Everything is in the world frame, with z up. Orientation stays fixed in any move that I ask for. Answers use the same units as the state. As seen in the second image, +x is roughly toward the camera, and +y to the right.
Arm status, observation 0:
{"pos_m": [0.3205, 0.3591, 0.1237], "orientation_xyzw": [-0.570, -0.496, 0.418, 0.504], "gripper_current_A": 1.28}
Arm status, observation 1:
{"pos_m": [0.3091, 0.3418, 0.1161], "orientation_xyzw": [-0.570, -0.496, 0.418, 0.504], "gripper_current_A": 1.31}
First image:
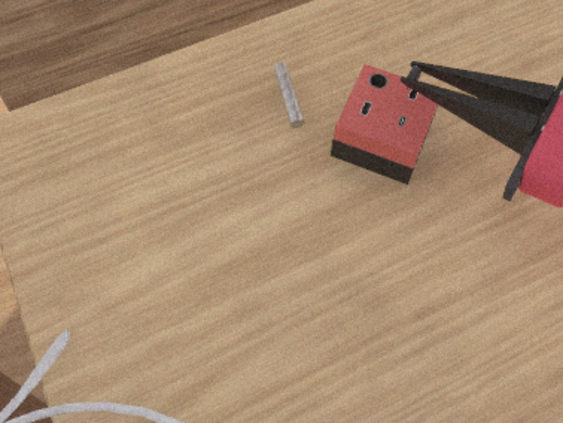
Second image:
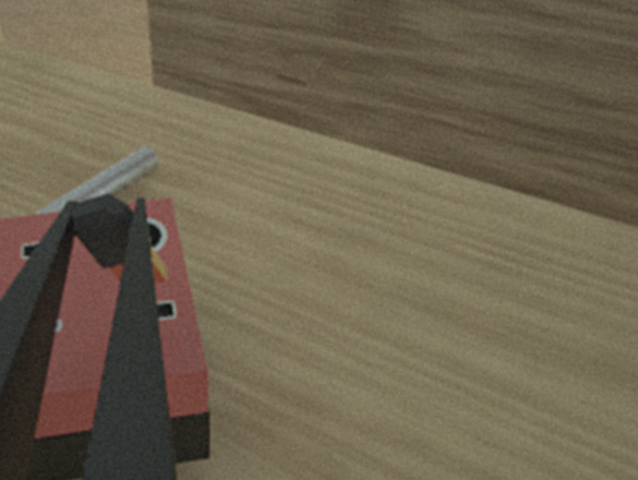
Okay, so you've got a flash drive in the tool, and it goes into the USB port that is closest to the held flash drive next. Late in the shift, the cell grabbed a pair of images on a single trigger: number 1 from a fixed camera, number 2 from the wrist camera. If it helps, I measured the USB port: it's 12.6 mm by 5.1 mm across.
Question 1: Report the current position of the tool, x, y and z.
[0.3091, 0.3418, 0.1161]
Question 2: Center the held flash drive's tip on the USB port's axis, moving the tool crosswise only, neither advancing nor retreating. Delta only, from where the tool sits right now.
[0.0029, -0.0001, 0.0000]
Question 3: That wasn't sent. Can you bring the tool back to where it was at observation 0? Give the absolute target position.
[0.3205, 0.3591, 0.1237]
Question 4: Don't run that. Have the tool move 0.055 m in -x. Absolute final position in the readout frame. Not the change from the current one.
[0.2541, 0.3418, 0.1161]
